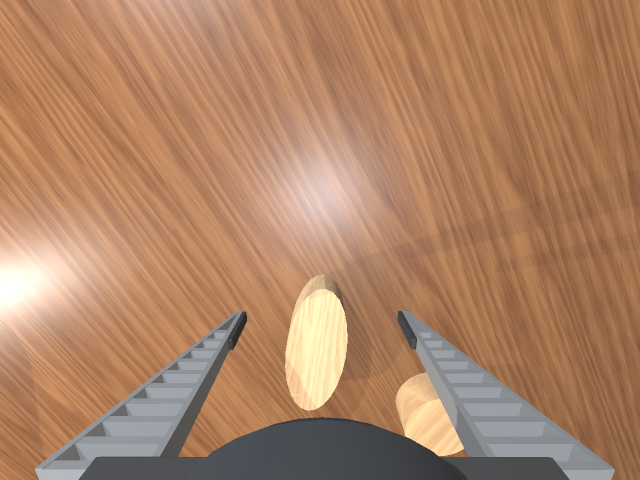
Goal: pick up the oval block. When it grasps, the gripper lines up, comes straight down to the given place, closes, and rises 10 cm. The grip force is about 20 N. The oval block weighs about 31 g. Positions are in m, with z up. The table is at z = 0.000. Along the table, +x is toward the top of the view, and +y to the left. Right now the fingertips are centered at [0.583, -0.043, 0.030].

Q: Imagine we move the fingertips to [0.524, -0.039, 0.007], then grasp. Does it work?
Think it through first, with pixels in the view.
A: Open fingertips: [256, 373] and [375, 373]
Their height above the table: 0.007 m
Way in: clear.
The fingers overlap it by 0.014 m from their tips.
Width at the pads: 0.028 m
Once gripped, the pads press on it about 20° from head-on.
Weight: about 31 g
Center of mass: [316, 342], 0.027 m horizontally from the middle of where it's gripped
The pads can hold that.
Answer: Yes.

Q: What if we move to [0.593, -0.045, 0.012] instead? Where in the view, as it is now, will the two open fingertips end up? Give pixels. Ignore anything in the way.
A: [257, 284] and [393, 284]
